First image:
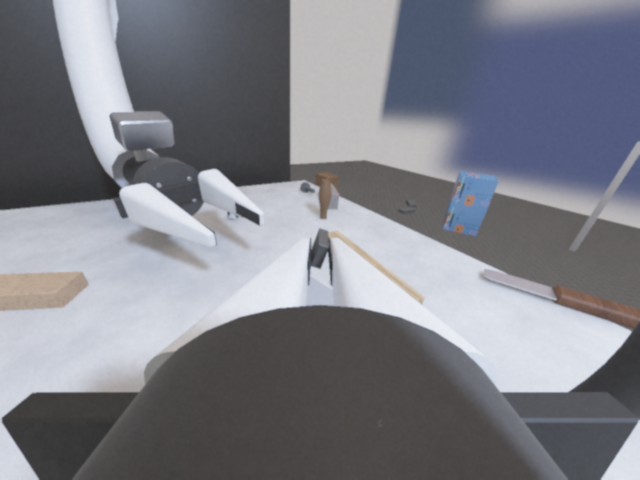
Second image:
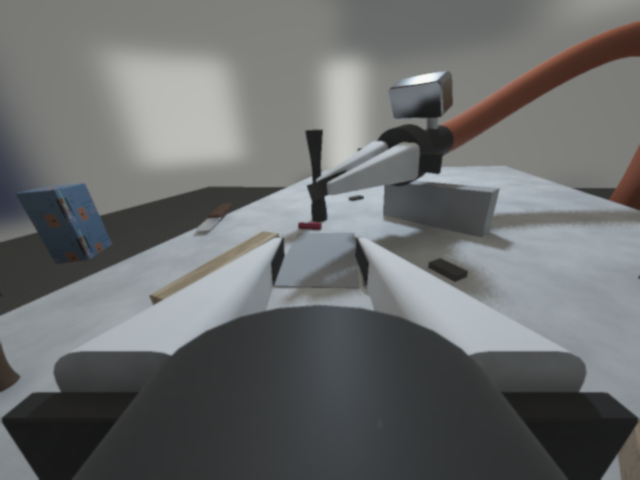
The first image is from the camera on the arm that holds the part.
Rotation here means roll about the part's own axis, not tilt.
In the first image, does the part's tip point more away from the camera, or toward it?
away
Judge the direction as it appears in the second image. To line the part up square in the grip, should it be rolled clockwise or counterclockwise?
clockwise
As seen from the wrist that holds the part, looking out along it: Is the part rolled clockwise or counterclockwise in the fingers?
clockwise
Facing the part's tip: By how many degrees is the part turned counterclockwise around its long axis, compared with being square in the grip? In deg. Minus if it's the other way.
+20
